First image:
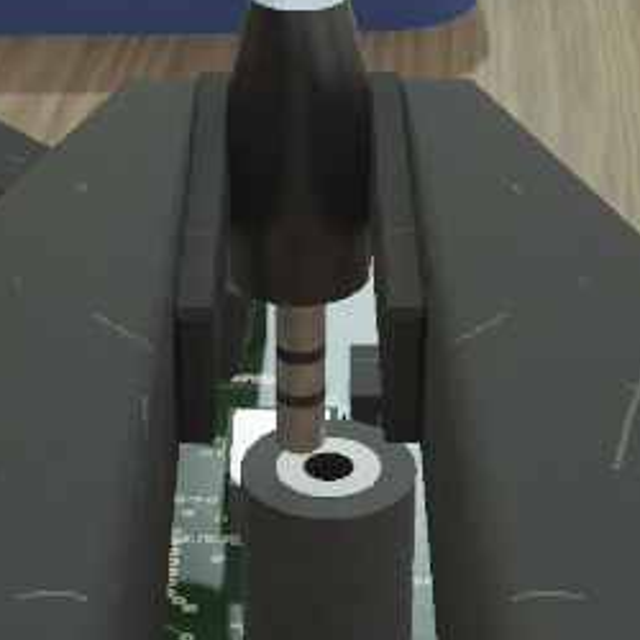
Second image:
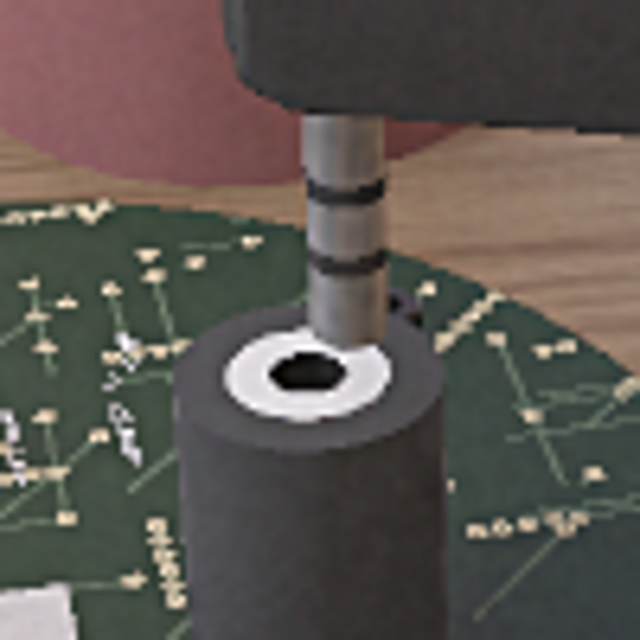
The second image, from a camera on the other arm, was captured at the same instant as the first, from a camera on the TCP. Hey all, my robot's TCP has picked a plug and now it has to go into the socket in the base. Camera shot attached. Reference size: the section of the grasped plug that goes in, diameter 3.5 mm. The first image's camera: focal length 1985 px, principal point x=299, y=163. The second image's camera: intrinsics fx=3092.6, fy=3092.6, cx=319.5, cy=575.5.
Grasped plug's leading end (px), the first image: x=300, y=445
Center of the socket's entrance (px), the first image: x=328, y=466
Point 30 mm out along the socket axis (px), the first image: x=331, y=82
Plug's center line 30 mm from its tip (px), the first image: x=299, y=52
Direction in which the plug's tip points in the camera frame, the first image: [0.00, 0.90, 0.44]
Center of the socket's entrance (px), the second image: x=308, y=374
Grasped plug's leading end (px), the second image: x=349, y=338
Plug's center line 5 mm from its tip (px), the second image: x=347, y=242
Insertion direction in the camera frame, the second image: [0.04, 0.80, 0.59]
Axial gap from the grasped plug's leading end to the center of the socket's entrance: 2.9 mm
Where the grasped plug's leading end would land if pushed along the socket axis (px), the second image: x=351, y=391
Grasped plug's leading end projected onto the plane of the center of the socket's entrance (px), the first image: x=300, y=479

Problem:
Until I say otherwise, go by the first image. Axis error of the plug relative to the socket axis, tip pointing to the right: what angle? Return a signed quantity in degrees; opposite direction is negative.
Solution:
0

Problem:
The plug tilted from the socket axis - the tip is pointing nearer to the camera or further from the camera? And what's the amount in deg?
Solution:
Further, 1°

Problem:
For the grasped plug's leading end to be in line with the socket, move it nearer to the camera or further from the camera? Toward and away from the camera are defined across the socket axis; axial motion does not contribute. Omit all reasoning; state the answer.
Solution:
Further
